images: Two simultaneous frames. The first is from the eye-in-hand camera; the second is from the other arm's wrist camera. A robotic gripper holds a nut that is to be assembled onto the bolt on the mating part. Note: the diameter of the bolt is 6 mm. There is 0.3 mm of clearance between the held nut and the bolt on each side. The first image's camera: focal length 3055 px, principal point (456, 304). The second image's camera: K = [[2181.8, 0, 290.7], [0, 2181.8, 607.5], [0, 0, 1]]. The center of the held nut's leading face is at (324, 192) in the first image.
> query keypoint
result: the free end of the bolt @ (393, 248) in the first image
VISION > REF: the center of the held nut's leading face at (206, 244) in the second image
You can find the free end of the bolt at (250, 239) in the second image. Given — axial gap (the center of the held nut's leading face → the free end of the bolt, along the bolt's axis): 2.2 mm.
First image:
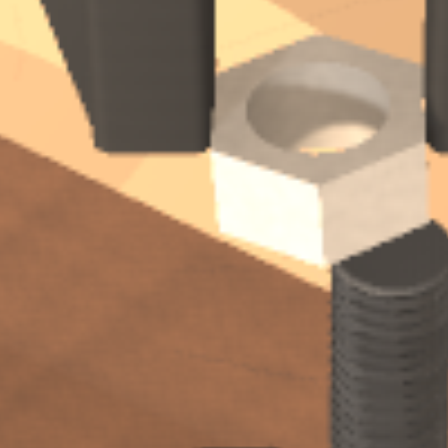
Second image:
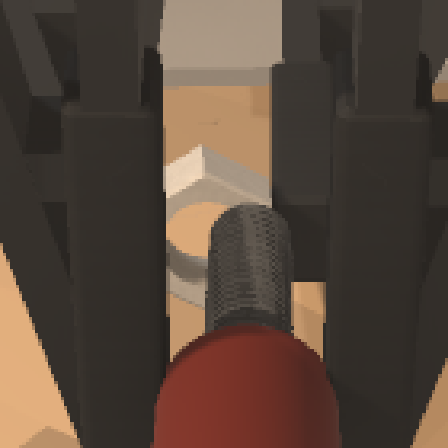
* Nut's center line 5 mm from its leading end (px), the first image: (318, 108)
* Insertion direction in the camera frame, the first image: [-0.03, 0.71, 0.70]
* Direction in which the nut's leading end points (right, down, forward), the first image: [0.03, 0.74, 0.68]
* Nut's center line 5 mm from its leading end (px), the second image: (204, 216)
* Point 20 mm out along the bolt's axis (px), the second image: (252, 125)
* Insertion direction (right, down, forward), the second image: [0.01, 0.58, -0.81]
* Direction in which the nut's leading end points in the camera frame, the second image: [0.06, 0.55, -0.83]
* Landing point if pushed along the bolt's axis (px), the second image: (205, 258)
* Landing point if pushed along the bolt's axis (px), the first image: (324, 227)

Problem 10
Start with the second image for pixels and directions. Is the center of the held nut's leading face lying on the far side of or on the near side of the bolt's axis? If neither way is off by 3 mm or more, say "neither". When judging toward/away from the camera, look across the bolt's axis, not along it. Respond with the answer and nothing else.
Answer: neither

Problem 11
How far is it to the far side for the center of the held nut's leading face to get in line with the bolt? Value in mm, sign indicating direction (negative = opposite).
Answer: -2

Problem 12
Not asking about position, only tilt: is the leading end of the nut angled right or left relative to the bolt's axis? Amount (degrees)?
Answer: Right, 3.1°

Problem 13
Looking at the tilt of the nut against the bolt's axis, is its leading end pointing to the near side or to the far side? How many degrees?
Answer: Near side, 2.3°

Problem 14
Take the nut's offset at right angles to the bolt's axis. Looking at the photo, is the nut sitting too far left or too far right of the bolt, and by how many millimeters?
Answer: Too far left, 3 mm
